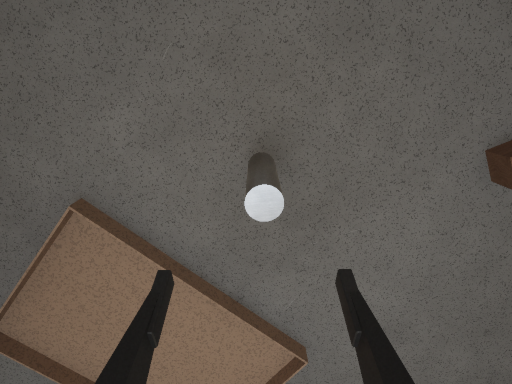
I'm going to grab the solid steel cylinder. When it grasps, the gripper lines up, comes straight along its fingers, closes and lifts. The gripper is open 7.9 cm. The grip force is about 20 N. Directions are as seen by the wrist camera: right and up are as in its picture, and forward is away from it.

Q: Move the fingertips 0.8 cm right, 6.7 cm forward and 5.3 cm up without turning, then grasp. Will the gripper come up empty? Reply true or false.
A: false
